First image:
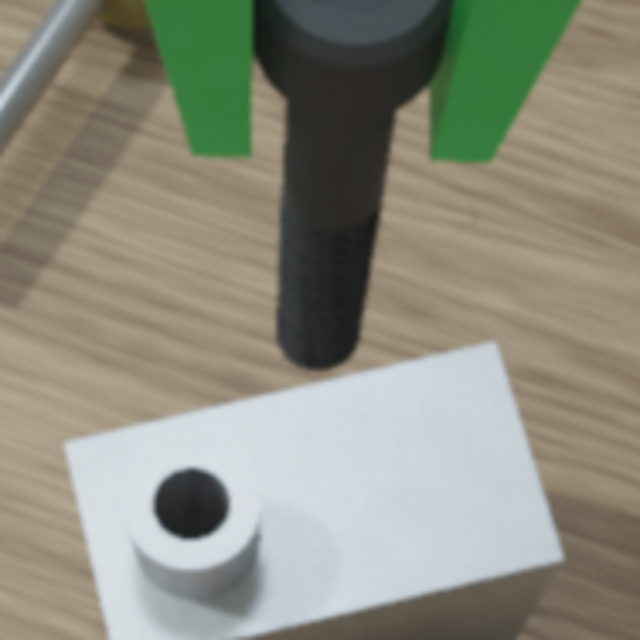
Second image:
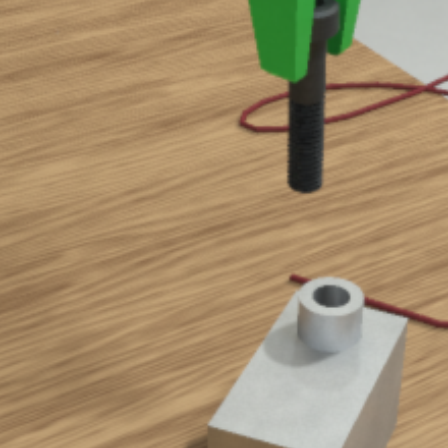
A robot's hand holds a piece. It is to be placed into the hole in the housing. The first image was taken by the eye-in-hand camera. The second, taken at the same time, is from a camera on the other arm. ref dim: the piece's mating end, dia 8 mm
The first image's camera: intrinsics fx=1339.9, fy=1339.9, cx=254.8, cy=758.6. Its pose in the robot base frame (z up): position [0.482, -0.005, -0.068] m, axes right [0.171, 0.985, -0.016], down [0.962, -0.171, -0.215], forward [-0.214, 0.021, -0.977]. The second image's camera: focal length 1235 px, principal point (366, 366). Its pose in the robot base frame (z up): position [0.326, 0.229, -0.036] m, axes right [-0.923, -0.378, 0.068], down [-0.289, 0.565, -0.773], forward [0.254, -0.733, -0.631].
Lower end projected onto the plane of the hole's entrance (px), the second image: (299, 322)
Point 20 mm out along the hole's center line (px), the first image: (179, 427)
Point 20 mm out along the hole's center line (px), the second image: (335, 228)

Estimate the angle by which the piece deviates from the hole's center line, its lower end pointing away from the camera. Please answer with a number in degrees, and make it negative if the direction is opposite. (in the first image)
+1
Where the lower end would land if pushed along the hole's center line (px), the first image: (308, 504)

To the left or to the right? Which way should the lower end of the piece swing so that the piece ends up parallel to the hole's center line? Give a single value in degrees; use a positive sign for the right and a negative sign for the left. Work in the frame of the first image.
+1
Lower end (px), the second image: (305, 184)
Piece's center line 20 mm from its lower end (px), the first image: (331, 199)
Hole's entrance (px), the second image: (331, 296)
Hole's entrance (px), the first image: (191, 503)
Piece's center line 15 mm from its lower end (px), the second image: (306, 124)
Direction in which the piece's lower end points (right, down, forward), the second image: [-0.05, 0.76, 0.64]
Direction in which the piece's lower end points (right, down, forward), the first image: [-0.01, 0.21, 0.98]
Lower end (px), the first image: (317, 334)
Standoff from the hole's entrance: 38.6 mm

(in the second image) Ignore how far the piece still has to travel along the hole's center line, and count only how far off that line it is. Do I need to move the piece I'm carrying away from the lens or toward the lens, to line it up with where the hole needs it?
I need to move it away from the lens.

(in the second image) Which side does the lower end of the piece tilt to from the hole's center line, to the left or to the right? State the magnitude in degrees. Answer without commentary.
Right, 1 degree

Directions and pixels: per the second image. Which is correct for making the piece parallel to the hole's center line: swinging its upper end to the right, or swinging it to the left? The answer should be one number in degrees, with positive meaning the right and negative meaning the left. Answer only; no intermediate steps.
+1
